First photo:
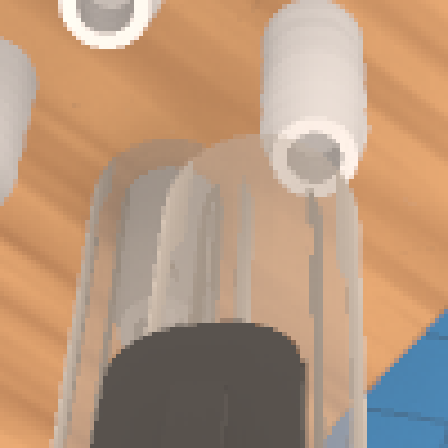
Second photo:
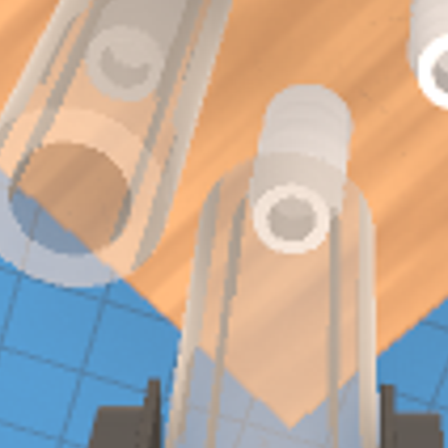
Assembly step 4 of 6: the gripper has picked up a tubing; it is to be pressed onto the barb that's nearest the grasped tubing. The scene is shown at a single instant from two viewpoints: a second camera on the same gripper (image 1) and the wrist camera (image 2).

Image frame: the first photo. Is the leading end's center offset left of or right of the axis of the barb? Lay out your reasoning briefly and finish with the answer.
Leading end at [261, 224], barb at [314, 158]
Gap along the axis ≈ 11.0 mm
Pushed straight on, it lands at [262, 159]
Its miss has a component of 51.9 px left
Scale that way ≈ 12.82 px/mm
Offset = 51.9 / 12.82 = 4.0 mm
Answer: Left
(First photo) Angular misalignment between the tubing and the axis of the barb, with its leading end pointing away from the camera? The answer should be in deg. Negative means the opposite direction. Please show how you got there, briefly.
If it were straight, the tubing would be seen about 27° from end-on
It's seen about 25° from end-on
Its rear end leans 27 - 25 = 2° closer to the camera, so its leading end points farther from the camera
Answer: 2
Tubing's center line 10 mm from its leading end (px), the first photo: [258, 284]
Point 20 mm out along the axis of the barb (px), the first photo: [316, 282]
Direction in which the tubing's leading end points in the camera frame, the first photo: [0.01, -0.50, 0.86]
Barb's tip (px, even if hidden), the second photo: [291, 219]
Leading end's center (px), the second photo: [285, 231]
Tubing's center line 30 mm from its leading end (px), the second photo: [274, 413]
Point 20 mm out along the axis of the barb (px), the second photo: [273, 325]
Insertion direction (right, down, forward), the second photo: [0.06, -0.51, 0.86]
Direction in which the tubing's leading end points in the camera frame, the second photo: [0.01, -0.50, 0.86]
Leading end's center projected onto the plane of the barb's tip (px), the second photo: [295, 178]
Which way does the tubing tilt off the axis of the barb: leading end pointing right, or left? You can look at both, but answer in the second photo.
Left
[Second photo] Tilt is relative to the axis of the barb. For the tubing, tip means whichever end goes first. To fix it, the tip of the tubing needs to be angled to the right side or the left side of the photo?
It needs to be angled to the right side.
